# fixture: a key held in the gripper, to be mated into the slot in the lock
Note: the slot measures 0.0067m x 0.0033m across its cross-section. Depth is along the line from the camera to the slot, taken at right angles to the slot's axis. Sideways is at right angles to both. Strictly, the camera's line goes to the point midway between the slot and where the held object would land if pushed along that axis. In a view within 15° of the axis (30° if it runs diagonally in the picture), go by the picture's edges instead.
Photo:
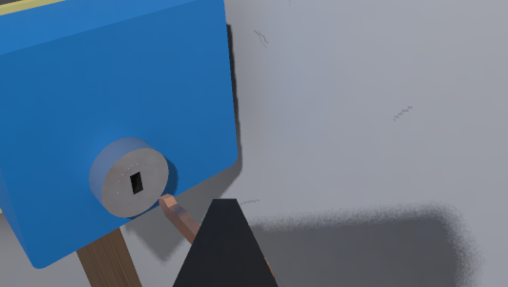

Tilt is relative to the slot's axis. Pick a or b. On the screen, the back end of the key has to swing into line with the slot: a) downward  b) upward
b

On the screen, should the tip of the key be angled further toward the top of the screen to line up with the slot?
No

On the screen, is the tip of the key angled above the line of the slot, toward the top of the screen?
Yes

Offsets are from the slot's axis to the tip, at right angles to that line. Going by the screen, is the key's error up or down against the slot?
The error is up on the screen.

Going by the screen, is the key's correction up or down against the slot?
The correction is down on the screen.

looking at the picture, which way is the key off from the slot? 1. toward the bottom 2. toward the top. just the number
2

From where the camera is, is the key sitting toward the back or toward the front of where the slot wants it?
back

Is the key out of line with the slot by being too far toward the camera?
No
